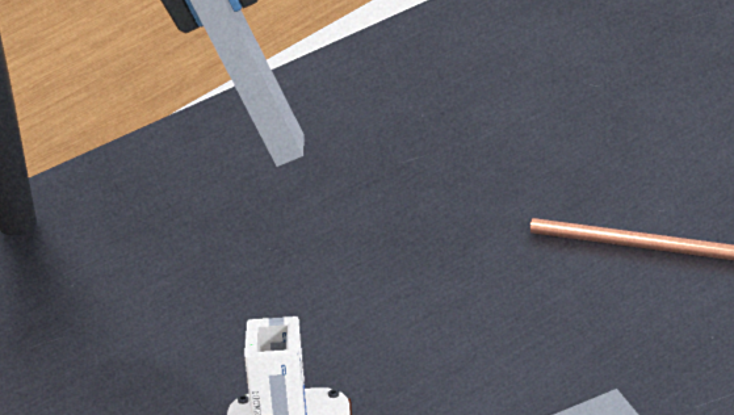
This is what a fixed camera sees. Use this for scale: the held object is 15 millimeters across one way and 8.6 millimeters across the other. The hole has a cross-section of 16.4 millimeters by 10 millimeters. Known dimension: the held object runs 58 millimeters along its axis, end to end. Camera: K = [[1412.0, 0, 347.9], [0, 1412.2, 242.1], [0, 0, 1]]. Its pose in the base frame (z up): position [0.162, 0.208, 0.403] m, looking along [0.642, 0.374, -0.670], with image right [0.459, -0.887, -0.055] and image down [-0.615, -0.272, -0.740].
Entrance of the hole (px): (271, 336)
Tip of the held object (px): (290, 150)
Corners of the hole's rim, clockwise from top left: (257, 324), (287, 322), (286, 348), (256, 350)
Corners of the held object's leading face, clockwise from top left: (278, 145), (304, 135), (303, 155), (276, 166)
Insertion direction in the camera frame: [0.06, 0.88, 0.47]
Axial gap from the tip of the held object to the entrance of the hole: 73.7 mm
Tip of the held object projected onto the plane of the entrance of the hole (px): (309, 357)

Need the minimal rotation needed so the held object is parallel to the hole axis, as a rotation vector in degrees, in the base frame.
[17, 10, -5]

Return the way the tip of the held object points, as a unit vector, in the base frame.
[-0.02, -0.41, -0.91]

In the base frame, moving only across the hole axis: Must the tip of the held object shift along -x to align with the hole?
No

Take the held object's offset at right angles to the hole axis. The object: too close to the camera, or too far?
Too close

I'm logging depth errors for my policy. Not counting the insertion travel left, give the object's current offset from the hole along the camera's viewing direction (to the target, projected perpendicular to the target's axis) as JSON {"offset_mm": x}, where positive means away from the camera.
{"offset_mm": -15.1}

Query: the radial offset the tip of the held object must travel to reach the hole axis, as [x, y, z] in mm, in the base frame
[6.0, 17.7, -3.4]

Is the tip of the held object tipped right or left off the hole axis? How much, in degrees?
Right, 20°

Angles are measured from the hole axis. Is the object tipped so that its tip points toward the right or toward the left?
Its tip points toward the right.

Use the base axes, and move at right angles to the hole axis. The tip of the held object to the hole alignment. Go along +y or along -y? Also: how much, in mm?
+y, 17.7 mm

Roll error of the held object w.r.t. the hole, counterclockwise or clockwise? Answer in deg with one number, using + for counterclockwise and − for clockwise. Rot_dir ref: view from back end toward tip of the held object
-1

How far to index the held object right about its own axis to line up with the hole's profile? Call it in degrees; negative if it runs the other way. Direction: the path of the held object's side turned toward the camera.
1

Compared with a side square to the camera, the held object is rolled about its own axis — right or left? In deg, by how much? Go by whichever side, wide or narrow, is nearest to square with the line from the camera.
Left, 12°
